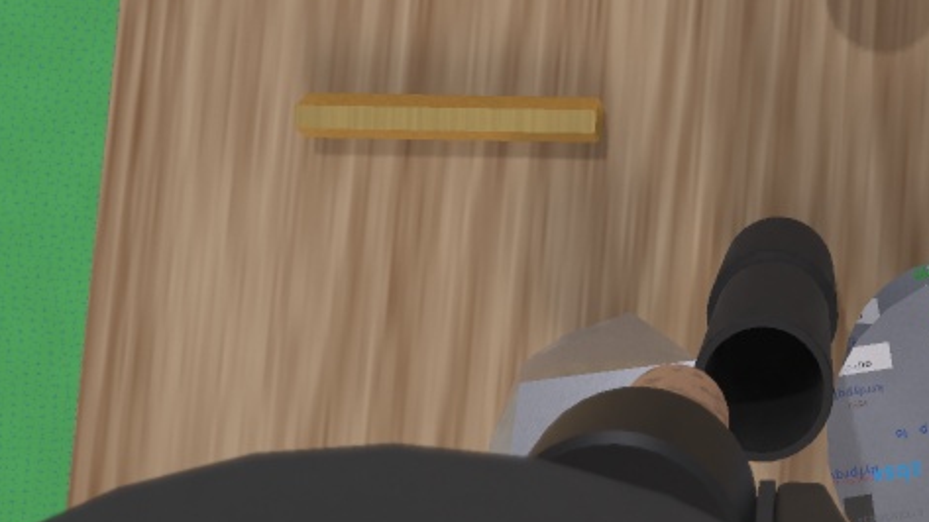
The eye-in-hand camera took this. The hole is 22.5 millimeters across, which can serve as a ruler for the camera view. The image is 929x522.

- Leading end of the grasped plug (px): [673, 419]
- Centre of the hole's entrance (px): [762, 389]
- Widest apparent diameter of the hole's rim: 126 px
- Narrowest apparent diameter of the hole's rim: 123 px
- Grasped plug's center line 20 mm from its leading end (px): [648, 482]
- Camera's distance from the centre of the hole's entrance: 17.1 cm

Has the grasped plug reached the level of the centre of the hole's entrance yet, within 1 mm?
No
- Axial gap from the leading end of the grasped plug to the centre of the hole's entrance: 20.9 mm
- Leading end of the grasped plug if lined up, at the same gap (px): [755, 442]
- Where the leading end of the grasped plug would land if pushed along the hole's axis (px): [691, 369]
